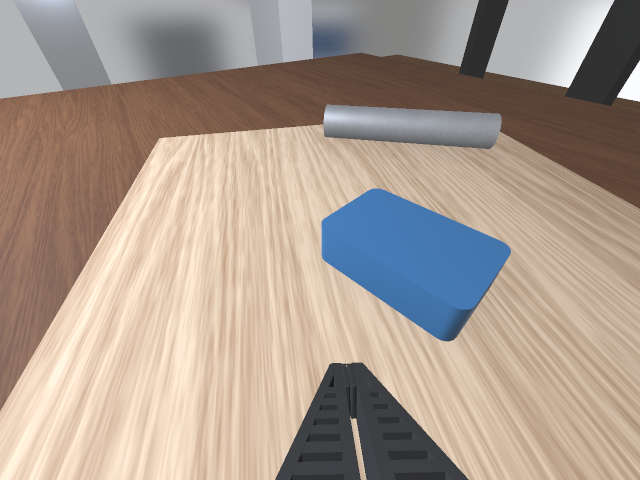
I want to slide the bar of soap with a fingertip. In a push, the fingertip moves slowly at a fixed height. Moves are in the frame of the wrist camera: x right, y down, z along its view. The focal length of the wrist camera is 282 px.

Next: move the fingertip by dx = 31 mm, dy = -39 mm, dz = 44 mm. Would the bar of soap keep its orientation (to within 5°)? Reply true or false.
true
